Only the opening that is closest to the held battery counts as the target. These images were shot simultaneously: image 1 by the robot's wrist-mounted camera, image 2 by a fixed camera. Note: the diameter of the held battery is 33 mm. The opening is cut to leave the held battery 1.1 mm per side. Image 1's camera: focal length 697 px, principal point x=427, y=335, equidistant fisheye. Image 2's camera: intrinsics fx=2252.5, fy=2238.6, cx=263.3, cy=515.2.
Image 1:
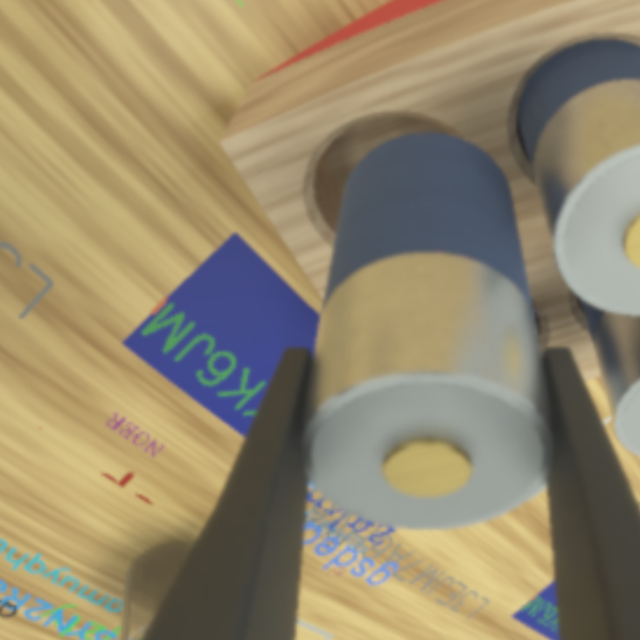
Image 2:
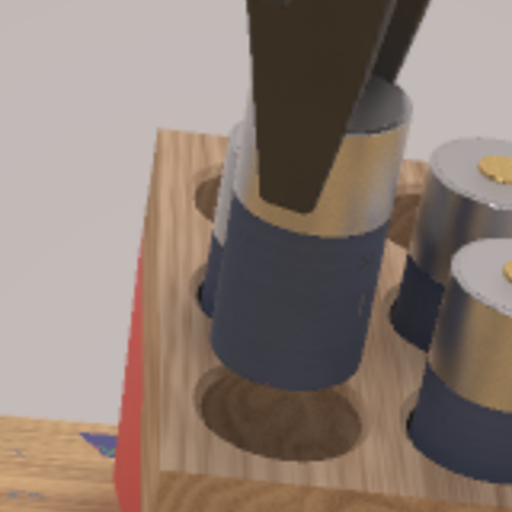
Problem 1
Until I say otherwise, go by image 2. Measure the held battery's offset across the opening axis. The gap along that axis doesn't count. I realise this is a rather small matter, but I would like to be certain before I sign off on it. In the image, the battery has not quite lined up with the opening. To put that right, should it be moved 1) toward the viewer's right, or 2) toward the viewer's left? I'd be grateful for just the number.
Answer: 1
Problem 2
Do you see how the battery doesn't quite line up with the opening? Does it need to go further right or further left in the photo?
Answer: It needs to go further right.
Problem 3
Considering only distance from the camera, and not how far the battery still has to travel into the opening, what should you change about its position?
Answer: Move it closer to the camera
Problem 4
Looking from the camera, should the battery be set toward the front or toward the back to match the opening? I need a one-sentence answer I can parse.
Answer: It should be set toward the front.
